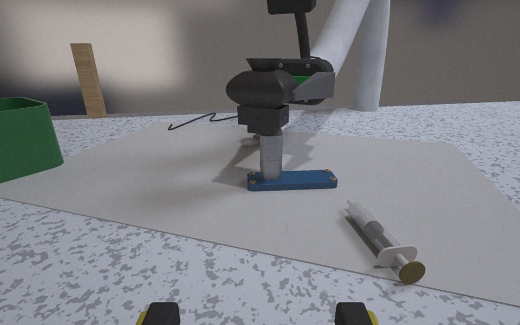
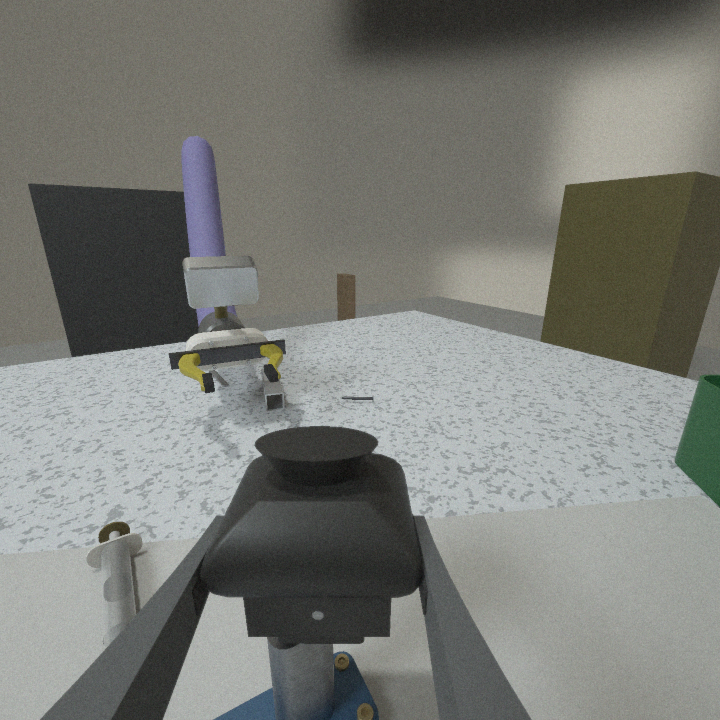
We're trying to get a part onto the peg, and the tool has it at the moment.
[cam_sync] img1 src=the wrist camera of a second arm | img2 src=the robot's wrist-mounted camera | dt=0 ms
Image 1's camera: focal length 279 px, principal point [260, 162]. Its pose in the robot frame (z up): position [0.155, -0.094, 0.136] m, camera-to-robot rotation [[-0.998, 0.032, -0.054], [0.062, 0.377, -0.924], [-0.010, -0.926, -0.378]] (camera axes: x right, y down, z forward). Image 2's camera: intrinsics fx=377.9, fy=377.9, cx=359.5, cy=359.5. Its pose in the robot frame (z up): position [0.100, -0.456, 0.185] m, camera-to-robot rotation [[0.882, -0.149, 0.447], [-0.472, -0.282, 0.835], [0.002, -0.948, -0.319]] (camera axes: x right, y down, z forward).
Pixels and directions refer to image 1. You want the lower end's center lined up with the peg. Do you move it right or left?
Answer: Right
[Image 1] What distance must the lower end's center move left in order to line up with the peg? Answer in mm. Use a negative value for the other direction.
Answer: -7.8
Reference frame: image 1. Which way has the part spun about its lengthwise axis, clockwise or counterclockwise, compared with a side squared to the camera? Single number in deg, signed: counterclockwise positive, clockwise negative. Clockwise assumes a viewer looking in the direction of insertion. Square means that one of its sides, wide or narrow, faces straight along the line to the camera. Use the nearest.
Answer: -24.0
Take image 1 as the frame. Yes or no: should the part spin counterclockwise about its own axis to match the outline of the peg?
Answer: Yes
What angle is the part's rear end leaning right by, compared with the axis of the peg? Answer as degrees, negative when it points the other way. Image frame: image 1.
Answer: 0.0
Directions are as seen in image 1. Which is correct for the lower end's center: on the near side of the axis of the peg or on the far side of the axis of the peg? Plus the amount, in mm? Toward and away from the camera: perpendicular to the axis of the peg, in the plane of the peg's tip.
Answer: Far side, 2.6 mm
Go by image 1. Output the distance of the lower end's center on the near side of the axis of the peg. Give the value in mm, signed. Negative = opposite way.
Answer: -2.6
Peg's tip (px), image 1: [271, 134]
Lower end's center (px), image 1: [263, 131]
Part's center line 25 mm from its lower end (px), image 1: [263, 106]
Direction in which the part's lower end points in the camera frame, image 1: [0.01, 0.93, 0.38]
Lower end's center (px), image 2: [323, 616]
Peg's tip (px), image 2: [300, 622]
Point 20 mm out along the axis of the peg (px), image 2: [297, 578]
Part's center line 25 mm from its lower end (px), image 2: [321, 560]
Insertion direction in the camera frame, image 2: [0.00, 0.95, 0.32]
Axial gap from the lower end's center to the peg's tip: 1.8 mm
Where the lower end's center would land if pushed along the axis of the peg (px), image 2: [323, 620]
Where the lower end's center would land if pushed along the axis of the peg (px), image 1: [263, 133]
